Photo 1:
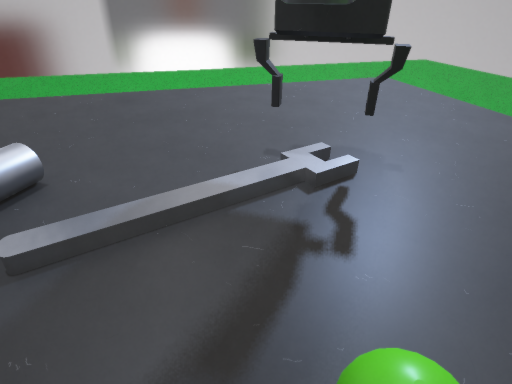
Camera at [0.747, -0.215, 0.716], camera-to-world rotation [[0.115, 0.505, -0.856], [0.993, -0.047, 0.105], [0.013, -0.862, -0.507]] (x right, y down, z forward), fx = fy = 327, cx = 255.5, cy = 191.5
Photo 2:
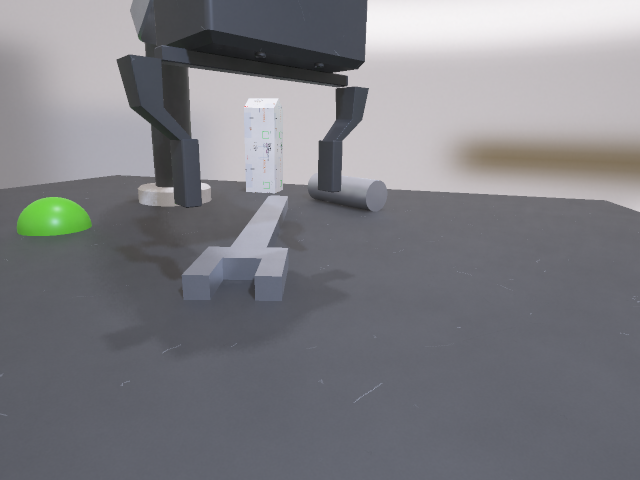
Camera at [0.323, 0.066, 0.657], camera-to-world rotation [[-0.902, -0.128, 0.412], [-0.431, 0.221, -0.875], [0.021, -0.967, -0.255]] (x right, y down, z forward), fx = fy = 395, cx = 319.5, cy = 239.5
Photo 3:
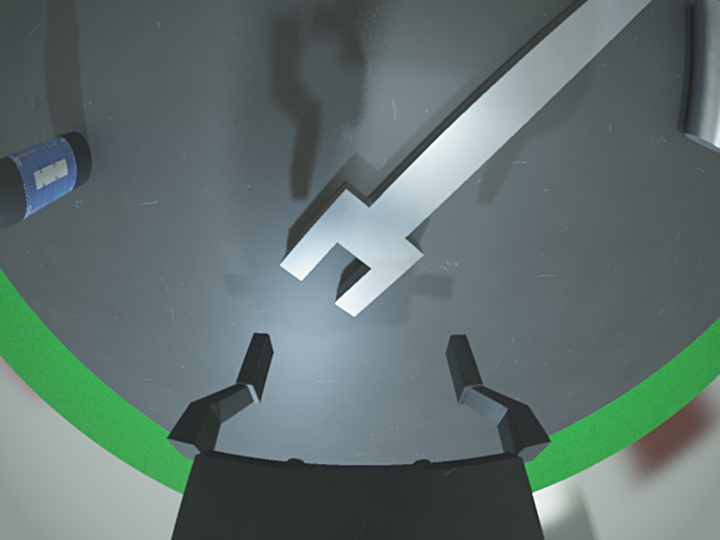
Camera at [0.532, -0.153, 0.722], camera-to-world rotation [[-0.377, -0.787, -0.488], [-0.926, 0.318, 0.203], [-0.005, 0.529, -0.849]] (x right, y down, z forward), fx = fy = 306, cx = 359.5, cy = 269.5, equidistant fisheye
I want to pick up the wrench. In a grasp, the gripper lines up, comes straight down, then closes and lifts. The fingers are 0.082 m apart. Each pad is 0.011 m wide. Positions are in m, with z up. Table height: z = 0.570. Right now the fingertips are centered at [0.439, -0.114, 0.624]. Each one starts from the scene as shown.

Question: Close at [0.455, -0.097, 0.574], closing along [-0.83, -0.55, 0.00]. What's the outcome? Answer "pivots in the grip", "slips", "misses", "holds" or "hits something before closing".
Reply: pivots in the grip

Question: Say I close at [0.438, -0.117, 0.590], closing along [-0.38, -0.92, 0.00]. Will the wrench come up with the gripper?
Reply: No

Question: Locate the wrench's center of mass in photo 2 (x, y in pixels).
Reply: [262, 231]

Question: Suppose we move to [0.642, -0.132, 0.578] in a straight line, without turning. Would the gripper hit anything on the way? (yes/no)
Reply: no
